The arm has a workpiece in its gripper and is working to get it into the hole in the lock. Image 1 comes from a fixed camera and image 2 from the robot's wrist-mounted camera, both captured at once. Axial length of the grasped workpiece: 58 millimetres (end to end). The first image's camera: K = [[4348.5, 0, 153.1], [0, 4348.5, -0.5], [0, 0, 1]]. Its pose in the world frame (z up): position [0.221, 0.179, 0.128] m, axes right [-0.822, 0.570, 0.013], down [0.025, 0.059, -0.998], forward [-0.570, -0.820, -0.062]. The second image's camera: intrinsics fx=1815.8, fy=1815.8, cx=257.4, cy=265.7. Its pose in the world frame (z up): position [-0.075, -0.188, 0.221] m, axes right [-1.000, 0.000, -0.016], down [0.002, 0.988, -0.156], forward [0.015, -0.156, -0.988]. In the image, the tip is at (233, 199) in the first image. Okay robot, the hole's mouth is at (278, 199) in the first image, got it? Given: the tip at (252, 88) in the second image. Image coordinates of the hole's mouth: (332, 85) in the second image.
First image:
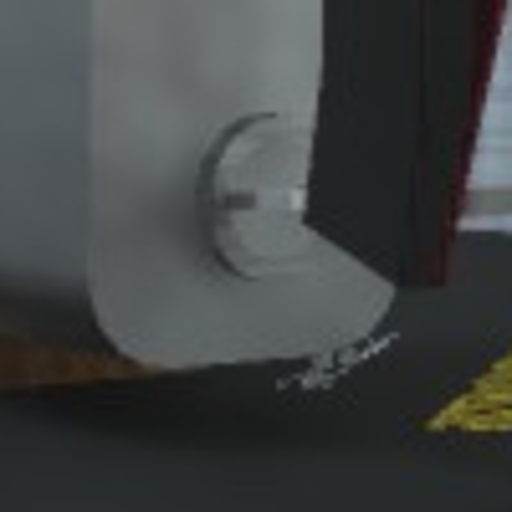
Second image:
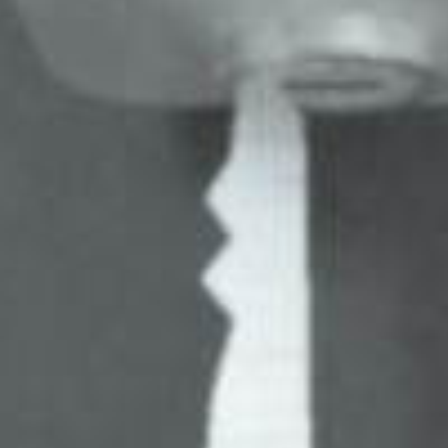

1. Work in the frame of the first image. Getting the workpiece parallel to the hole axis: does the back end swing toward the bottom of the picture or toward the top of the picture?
down
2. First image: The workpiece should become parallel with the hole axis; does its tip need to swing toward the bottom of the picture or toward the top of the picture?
up
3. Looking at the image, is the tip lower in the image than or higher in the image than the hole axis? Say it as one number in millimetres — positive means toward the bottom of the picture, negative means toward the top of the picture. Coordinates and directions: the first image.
0.9
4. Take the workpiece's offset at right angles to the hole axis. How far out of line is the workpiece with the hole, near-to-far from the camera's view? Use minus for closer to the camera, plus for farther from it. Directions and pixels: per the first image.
-6.6 mm
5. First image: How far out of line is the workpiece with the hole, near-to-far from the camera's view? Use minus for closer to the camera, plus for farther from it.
-6.6 mm
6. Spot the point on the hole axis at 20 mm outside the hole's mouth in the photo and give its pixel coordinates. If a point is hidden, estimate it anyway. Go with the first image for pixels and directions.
(383, 216)
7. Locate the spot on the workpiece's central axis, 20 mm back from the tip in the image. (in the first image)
(339, 199)
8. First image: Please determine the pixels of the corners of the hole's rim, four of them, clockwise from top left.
(249, 191), (307, 187), (307, 207), (249, 210)
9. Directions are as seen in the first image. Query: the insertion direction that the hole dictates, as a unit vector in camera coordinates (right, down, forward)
[-0.57, -0.06, 0.82]
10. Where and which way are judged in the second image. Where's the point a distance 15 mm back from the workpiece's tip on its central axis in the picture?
(254, 262)
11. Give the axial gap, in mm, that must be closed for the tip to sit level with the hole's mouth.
0.3 mm
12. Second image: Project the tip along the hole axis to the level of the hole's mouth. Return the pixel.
(252, 85)
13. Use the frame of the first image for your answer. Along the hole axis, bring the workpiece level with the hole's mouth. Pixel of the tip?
(232, 199)
